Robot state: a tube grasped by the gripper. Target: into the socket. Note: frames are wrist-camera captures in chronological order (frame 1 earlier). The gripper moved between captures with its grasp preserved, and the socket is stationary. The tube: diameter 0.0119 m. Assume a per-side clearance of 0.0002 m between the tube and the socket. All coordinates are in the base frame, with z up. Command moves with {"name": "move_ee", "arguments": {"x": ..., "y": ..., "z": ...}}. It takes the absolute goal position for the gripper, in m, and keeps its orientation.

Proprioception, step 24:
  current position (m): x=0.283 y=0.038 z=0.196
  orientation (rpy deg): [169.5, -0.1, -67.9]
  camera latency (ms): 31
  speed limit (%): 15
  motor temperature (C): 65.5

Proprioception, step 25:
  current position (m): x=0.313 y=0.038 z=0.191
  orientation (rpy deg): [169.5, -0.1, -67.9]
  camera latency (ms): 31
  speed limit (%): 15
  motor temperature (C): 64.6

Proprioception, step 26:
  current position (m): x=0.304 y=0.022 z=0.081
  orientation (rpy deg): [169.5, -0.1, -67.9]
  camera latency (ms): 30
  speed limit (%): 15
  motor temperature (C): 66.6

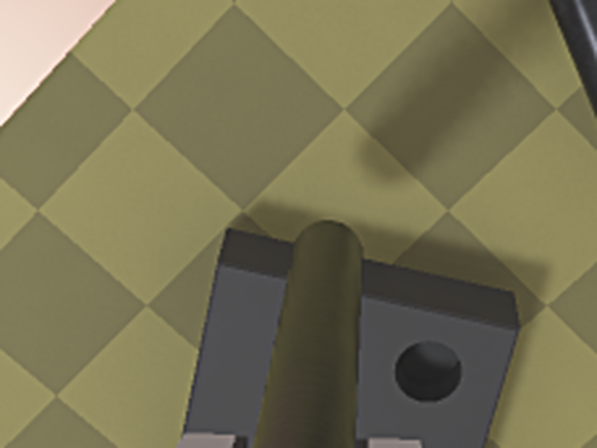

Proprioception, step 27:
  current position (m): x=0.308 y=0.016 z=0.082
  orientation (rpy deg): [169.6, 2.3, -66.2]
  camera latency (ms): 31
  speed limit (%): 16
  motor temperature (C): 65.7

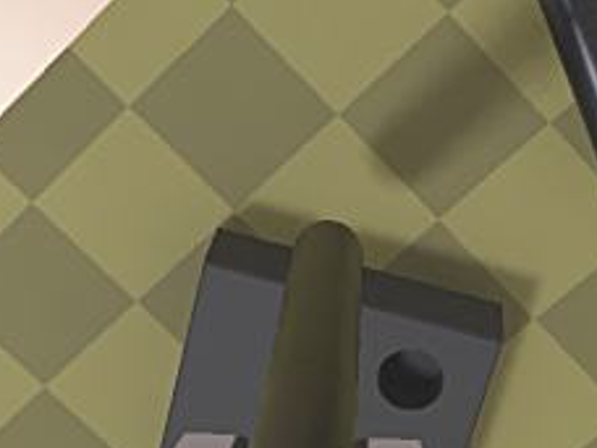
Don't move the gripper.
{"name": "move_ee", "arguments": {"x": 0.308, "y": 0.016, "z": 0.082}}
